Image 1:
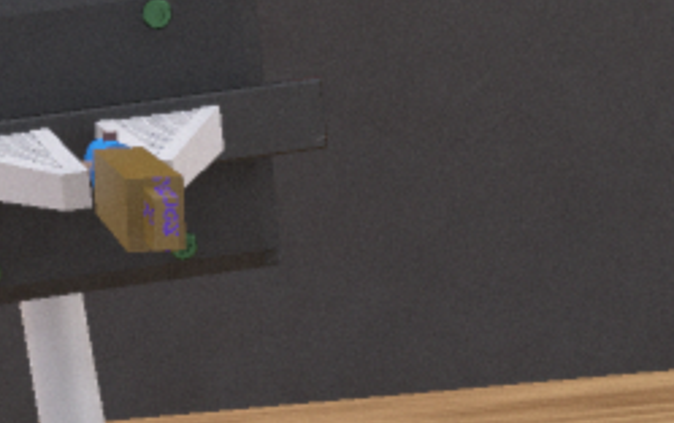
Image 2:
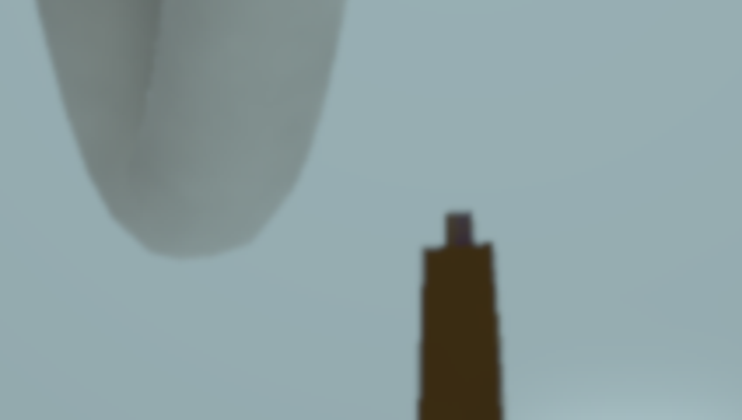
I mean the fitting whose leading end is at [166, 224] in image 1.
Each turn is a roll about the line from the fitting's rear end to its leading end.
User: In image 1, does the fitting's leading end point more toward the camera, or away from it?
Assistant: Toward
